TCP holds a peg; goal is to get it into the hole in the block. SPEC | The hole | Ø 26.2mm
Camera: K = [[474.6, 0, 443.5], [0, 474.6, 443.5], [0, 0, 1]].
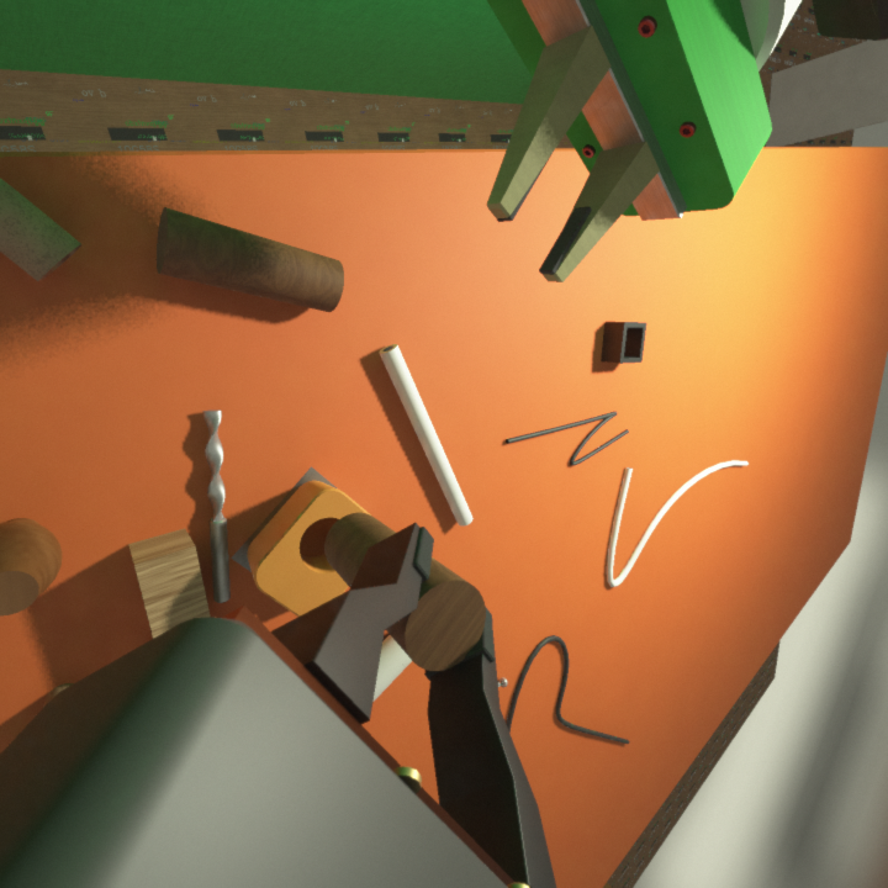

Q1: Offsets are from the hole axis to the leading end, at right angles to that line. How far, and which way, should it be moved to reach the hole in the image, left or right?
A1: 3.1 mm left

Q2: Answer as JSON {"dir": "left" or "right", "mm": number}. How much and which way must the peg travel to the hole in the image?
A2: {"dir": "left", "mm": 3.1}

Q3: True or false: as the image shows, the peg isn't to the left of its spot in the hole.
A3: True

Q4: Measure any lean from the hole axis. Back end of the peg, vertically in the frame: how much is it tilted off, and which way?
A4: 6.0°, down

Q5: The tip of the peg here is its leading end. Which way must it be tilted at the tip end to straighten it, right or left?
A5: right

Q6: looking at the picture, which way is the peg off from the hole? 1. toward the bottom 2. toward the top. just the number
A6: 2
